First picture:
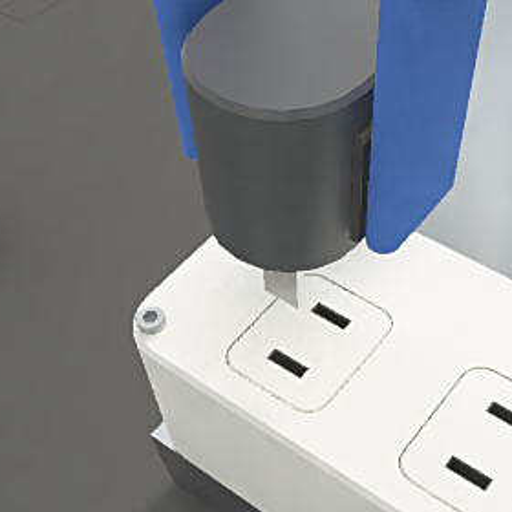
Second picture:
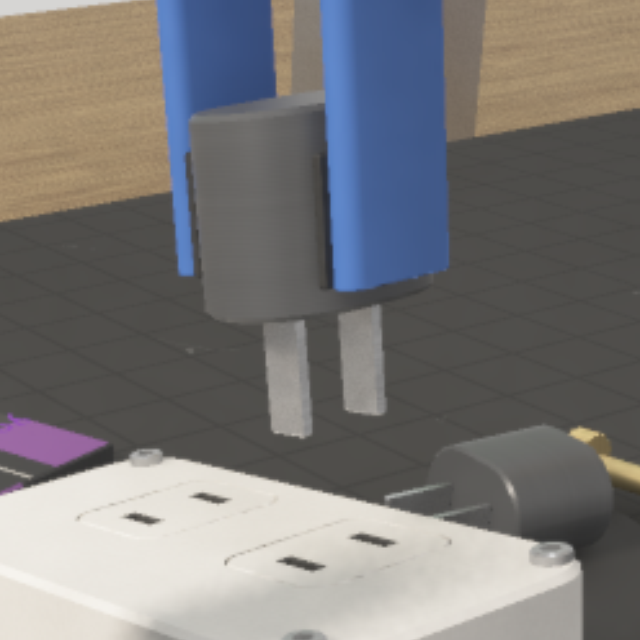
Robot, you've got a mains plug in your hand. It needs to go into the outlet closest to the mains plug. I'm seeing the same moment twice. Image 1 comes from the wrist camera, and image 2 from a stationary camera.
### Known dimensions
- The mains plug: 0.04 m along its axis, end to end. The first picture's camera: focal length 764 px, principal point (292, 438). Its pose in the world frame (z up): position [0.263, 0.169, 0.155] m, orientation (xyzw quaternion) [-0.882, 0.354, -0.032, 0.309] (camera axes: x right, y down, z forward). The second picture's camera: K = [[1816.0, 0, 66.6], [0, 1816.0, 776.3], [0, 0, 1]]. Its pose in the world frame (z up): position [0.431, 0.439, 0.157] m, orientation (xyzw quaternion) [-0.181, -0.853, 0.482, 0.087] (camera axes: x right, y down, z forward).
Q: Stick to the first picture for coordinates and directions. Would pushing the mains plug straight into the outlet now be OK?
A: Yes. It's lined up and straight, so slide it straight in.
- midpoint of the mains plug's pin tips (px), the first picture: (308, 272)
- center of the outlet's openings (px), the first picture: (309, 339)
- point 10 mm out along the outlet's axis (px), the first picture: (308, 302)
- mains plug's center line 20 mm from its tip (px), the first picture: (307, 170)
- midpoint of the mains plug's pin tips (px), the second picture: (329, 423)
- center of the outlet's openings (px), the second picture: (337, 551)
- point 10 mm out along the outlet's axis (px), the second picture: (333, 478)
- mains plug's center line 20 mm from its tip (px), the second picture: (318, 266)
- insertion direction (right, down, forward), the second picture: [0.11, 0.91, 0.40]
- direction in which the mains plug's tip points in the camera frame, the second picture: [0.12, 0.91, 0.39]
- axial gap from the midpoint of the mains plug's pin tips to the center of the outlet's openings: 17.4 mm
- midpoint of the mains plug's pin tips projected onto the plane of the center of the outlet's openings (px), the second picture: (336, 551)
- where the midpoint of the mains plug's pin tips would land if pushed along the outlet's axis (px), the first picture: (310, 339)
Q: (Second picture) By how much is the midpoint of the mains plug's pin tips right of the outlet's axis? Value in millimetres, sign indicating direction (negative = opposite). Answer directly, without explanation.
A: -0.1
